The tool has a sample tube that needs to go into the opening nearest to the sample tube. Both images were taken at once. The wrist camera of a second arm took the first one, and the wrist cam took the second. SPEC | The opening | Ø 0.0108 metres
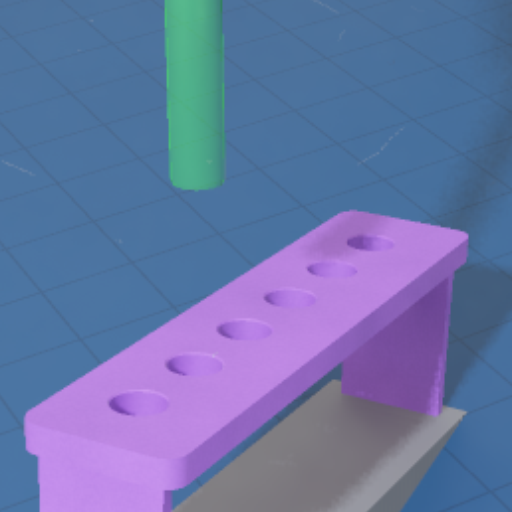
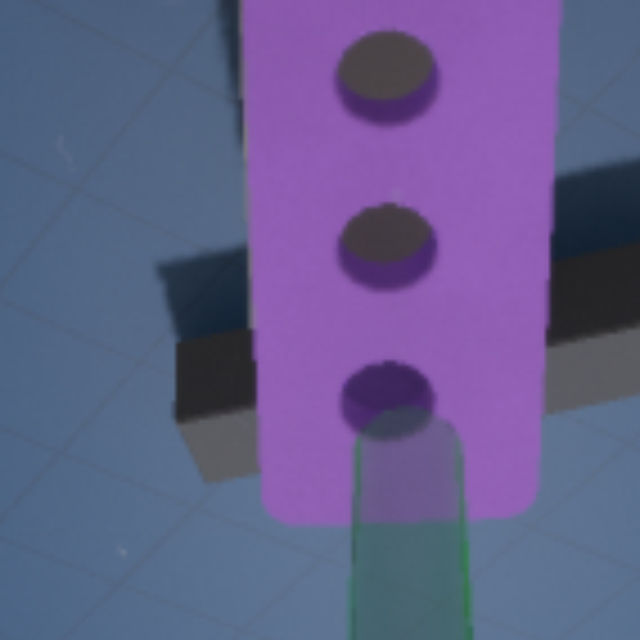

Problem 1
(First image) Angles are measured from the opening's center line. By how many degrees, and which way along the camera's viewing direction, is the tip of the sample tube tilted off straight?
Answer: 2° toward the camera
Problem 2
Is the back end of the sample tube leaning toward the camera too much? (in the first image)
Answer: No
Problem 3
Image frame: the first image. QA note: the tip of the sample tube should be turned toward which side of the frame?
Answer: Left
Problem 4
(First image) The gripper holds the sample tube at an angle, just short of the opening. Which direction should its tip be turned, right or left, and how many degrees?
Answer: Left, 3 degrees
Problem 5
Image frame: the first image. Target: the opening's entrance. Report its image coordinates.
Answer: (194, 363)
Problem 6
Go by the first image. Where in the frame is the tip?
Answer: (198, 183)
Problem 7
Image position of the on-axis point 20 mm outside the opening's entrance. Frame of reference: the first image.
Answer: (196, 266)
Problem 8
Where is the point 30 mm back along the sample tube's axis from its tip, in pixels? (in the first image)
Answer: (193, 19)
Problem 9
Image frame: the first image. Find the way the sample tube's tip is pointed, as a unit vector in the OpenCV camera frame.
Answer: [0.02, 0.93, 0.37]
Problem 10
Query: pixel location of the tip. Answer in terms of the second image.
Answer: (408, 447)
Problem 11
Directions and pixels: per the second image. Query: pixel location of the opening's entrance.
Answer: (387, 248)
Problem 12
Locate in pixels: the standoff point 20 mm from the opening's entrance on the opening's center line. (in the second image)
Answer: (398, 348)
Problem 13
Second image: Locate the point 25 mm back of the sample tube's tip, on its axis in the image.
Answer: (410, 624)
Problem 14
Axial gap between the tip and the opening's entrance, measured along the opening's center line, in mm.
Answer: 36.3 mm
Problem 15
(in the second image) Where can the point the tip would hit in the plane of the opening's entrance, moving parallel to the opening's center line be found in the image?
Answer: (387, 250)
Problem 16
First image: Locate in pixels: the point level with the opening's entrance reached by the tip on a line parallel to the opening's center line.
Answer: (193, 364)
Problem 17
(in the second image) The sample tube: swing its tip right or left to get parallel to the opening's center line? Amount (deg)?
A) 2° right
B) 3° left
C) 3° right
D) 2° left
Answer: B
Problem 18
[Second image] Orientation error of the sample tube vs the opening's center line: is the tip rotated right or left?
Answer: right
